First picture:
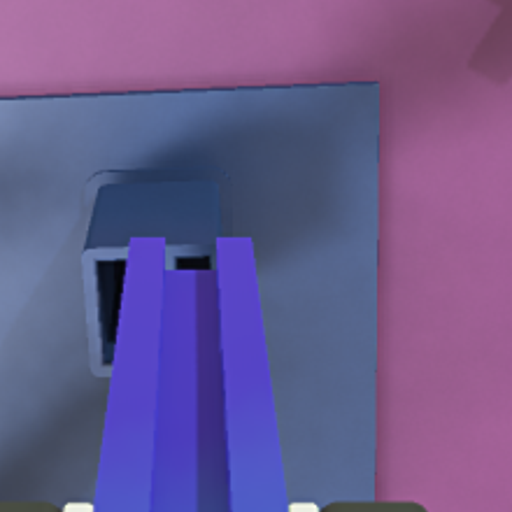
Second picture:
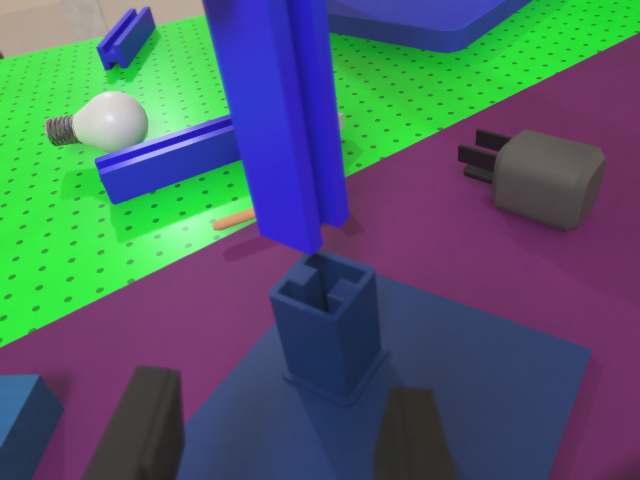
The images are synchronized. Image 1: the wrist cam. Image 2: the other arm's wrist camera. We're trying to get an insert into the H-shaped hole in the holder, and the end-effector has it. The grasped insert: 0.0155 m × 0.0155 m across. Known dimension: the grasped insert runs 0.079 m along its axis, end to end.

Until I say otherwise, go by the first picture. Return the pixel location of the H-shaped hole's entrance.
(155, 311)
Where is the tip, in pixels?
(190, 291)
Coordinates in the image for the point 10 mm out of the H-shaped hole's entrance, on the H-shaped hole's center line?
(153, 341)
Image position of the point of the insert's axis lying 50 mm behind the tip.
(190, 491)
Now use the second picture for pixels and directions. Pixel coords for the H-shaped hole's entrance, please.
(322, 281)
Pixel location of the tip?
(305, 229)
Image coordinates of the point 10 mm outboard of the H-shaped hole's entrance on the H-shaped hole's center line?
(317, 250)
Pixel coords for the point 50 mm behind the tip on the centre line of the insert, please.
(268, 19)
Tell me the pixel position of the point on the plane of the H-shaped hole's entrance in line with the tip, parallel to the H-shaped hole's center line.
(310, 259)
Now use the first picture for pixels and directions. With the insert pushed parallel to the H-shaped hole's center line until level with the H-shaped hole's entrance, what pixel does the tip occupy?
(190, 264)
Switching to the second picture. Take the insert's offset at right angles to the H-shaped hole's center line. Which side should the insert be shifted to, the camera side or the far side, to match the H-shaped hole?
The camera side, 8 mm.
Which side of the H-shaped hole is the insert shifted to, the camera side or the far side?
The far side, 8 mm.
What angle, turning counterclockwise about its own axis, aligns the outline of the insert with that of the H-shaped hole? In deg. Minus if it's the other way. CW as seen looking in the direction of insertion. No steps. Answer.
2
